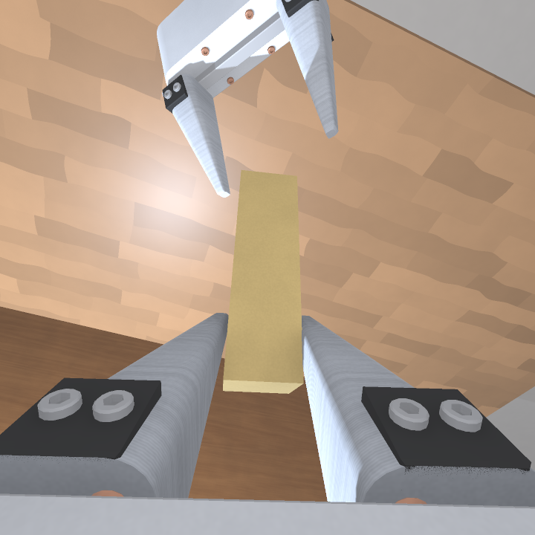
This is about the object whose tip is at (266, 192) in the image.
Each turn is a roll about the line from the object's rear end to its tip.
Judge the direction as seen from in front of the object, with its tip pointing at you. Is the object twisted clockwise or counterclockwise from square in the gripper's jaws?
Counterclockwise
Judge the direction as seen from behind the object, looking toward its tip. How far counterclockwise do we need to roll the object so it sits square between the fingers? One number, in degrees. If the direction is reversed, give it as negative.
5
